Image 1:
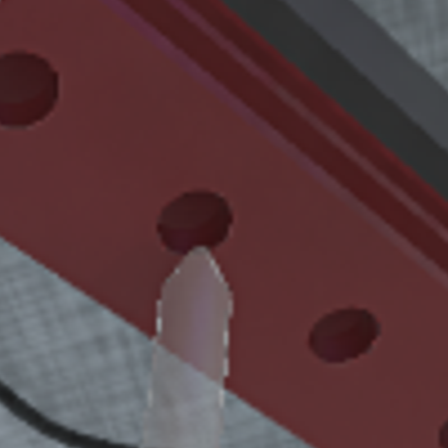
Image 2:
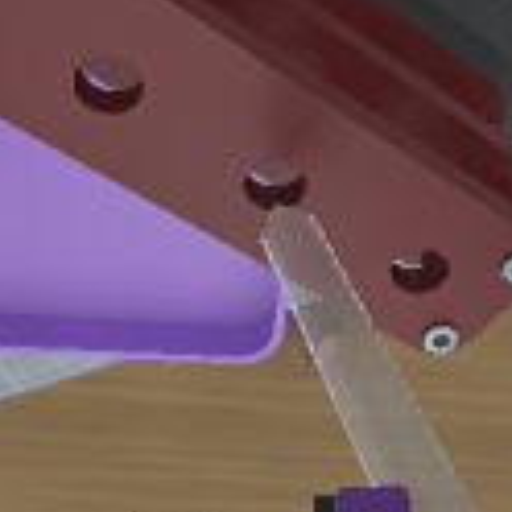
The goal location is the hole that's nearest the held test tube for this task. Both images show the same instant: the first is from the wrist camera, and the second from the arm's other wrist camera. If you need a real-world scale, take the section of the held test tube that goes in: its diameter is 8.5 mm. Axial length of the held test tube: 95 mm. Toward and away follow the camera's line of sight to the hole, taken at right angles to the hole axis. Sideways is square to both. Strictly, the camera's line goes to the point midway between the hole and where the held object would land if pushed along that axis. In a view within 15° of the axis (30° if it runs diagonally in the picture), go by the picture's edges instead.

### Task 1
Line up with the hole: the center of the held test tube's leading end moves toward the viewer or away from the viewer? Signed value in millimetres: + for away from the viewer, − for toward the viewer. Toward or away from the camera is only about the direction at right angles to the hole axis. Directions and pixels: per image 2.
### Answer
0.0
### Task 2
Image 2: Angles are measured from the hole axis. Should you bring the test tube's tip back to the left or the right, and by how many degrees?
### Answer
The right, 13°
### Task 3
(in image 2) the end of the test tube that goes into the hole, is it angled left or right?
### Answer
left
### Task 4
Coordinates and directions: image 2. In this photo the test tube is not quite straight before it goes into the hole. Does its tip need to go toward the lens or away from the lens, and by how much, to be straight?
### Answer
Toward the lens, 11°
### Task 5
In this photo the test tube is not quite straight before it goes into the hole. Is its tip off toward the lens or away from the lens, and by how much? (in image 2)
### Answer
Away from the lens, 11°
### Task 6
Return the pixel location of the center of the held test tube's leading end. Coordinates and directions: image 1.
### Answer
(200, 252)
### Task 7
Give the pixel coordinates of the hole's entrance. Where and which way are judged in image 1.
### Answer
(195, 224)
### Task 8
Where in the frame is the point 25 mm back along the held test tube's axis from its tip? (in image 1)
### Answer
(184, 406)
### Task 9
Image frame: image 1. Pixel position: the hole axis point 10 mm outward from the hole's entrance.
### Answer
(209, 269)
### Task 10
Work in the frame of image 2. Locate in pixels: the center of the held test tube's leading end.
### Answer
(278, 211)
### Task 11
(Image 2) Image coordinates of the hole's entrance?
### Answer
(275, 186)
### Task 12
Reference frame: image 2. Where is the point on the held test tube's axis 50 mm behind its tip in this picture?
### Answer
(376, 407)
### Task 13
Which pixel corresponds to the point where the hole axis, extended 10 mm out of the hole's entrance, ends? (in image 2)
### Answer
(275, 226)
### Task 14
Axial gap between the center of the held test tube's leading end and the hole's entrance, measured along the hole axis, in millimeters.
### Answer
6.3 mm
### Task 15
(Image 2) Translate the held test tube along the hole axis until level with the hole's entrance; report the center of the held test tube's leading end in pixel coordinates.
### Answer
(278, 186)
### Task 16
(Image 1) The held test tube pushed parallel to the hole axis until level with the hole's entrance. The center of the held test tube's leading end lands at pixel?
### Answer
(191, 224)
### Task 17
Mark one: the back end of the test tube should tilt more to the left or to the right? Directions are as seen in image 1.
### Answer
right
